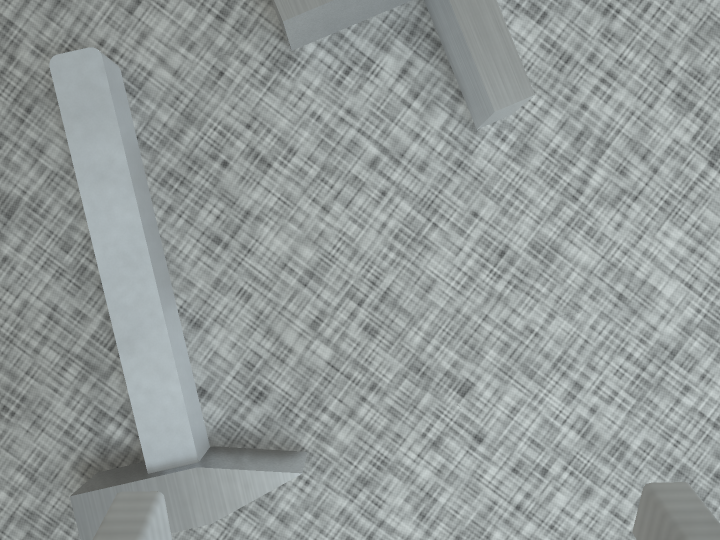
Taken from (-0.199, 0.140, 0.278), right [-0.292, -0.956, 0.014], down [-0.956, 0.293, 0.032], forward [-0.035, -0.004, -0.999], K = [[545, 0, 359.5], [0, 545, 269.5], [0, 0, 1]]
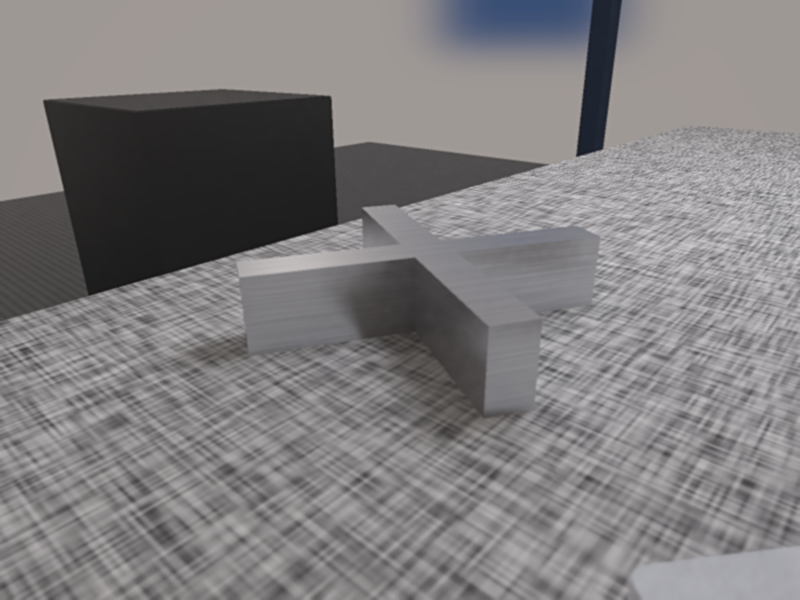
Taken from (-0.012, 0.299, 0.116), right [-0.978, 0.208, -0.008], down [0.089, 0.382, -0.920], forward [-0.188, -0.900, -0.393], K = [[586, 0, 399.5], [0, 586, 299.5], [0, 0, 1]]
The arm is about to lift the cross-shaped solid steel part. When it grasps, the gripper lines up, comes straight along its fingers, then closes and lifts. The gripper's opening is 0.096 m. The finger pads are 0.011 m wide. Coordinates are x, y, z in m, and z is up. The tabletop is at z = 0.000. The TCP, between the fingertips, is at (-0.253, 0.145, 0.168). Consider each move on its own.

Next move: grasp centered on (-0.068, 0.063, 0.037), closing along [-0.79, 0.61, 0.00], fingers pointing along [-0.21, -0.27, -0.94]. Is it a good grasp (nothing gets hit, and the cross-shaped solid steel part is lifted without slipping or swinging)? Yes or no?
No

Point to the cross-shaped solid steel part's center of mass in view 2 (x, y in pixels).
(428, 284)

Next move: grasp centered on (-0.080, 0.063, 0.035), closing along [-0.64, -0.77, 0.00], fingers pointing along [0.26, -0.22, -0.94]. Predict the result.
It slips out of the fingers as they lift.
